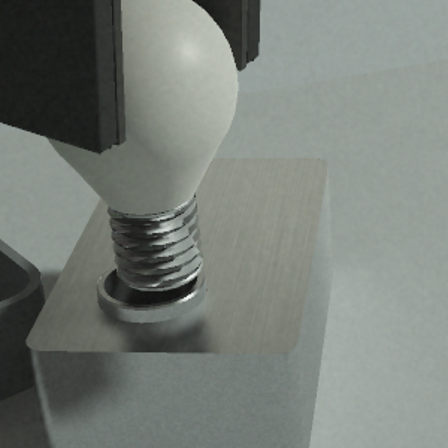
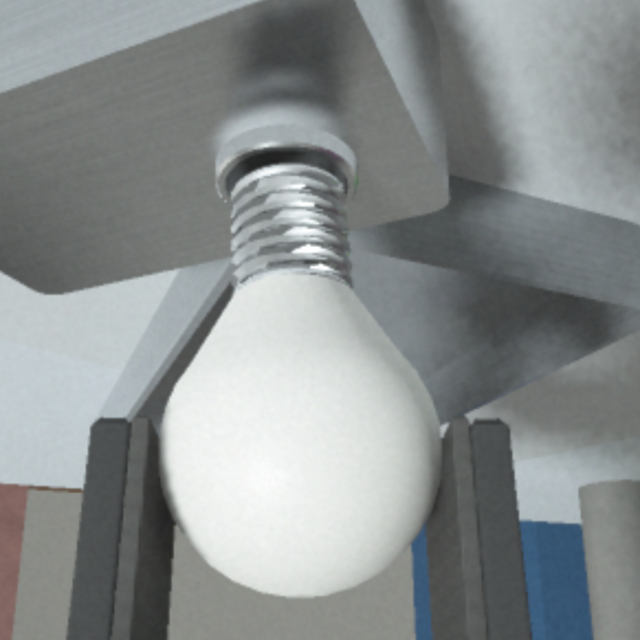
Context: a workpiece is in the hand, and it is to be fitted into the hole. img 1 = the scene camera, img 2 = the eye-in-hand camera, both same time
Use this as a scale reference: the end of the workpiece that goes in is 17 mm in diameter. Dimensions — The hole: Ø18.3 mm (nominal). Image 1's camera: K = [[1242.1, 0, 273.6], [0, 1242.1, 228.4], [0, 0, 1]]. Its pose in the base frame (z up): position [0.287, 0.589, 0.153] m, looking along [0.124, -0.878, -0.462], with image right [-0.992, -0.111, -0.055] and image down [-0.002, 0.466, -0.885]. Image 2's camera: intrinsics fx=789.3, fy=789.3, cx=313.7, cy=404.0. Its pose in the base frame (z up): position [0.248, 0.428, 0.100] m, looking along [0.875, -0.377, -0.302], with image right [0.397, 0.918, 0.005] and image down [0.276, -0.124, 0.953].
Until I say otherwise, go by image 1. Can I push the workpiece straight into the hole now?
Not yet. Tilt the workpiece's tail end 3 degrees to the far side, pivoting on its leading end. Shift the workpiece 2.2 mm left and 2.0 mm to the far side. Then push it straight in.
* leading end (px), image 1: x=160, y=269
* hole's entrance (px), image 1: x=150, y=280
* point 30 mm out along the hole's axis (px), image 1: x=134, y=138
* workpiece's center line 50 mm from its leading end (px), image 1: x=127, y=23
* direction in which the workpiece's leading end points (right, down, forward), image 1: [0.07, 0.86, 0.50]
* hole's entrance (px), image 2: x=286, y=187
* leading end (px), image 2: x=288, y=195
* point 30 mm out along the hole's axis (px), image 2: x=285, y=377
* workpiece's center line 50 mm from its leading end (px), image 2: x=305, y=544
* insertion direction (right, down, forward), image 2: [0.00, -0.95, 0.30]
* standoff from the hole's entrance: 3.3 mm
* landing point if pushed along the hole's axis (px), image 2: x=288, y=176
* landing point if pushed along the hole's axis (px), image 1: x=162, y=284
